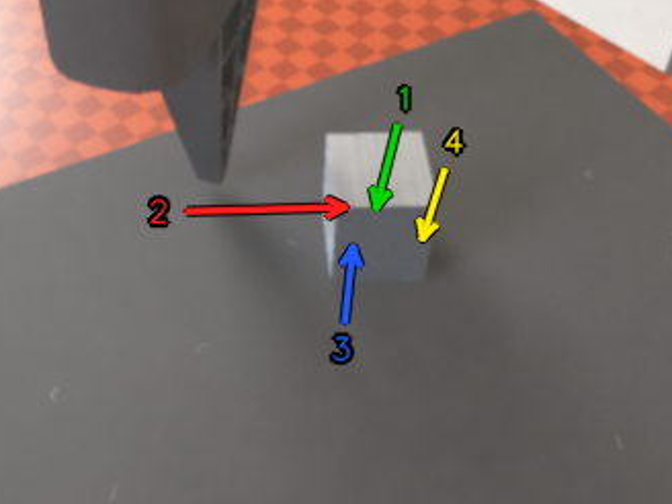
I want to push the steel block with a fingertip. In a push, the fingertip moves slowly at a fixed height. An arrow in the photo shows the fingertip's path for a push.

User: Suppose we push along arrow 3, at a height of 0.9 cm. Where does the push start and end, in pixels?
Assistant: From [344, 321] to [353, 247]

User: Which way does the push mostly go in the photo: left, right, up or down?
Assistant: up

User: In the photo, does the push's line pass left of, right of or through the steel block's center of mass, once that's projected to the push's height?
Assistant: Left of it

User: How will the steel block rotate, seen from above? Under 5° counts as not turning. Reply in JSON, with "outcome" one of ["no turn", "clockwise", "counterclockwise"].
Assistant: {"outcome": "clockwise"}
